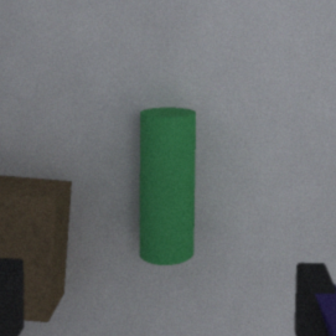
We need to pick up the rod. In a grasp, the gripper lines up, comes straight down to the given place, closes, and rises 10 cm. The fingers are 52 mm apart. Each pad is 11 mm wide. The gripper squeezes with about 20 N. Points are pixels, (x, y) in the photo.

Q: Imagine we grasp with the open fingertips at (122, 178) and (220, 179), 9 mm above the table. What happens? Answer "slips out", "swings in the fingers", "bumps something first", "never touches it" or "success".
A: success
